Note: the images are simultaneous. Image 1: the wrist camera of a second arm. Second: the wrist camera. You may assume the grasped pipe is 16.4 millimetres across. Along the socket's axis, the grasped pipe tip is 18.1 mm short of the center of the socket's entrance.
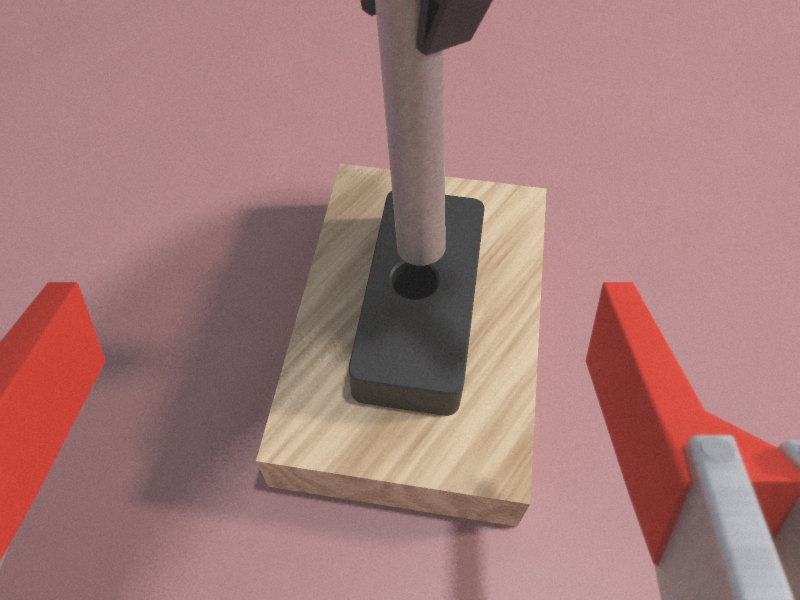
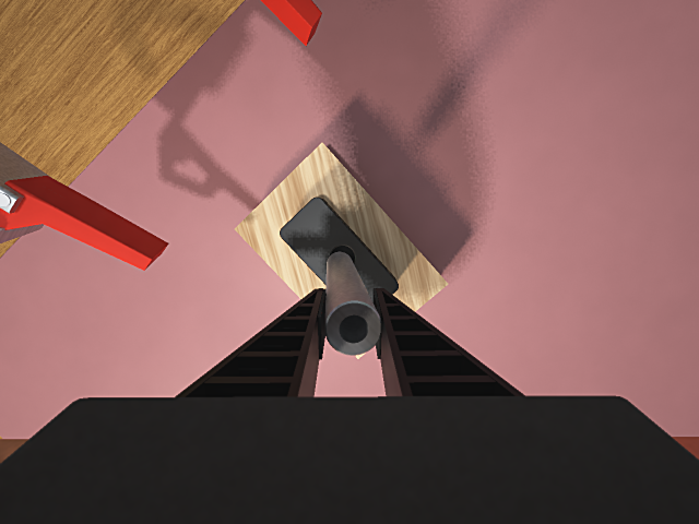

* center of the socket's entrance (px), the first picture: (414, 278)
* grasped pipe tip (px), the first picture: (421, 247)
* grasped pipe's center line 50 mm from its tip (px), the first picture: (415, 126)
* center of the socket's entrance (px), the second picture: (342, 257)
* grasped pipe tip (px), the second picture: (339, 264)
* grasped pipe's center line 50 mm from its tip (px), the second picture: (343, 282)
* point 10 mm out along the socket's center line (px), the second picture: (341, 260)
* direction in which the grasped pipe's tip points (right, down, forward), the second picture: [-0.07, -0.16, 0.98]
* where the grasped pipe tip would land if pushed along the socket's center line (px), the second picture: (341, 260)
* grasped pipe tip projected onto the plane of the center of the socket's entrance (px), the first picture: (419, 278)
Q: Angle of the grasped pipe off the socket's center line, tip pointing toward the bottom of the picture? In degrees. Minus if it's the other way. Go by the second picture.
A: 0
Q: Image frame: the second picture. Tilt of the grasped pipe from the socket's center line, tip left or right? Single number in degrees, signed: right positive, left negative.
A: -6
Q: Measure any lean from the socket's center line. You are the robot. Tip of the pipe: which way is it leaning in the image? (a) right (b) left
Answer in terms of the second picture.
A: b
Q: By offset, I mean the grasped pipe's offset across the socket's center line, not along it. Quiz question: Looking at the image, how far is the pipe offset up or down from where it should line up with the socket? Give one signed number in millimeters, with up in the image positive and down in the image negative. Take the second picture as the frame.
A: -1.7 mm
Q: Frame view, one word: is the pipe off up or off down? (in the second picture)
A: down
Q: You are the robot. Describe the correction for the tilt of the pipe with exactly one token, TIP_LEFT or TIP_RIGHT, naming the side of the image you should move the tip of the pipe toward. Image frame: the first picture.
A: TIP_LEFT
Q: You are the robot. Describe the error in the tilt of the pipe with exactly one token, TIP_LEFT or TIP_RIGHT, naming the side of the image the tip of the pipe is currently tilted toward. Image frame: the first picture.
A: TIP_RIGHT
